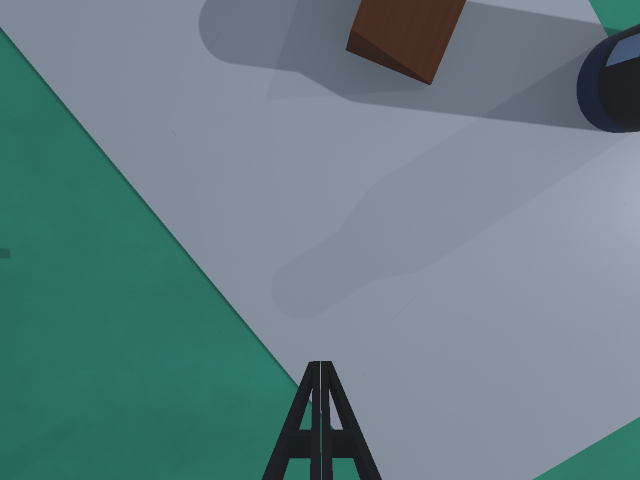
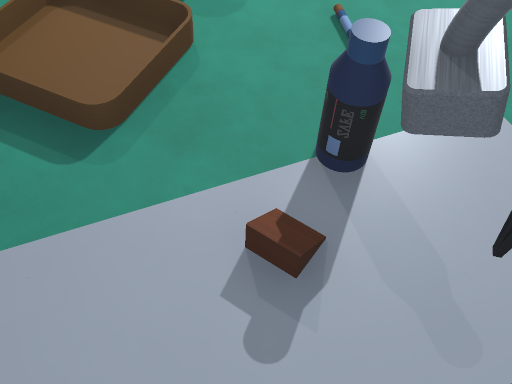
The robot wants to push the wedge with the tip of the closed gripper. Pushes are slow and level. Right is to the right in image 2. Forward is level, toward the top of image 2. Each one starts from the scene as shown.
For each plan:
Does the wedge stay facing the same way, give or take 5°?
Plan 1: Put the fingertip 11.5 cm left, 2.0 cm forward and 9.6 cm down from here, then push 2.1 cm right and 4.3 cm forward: No.
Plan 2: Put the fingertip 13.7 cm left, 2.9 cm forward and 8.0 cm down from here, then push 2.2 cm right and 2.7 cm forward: Yes.
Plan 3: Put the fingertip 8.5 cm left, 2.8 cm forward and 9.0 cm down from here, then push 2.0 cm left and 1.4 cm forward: No.
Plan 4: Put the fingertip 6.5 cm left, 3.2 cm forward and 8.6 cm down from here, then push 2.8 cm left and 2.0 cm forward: Yes.
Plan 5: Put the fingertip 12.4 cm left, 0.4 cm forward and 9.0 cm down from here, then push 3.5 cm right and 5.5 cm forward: No.
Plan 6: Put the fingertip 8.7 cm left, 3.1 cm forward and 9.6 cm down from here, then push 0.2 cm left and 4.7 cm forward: No.
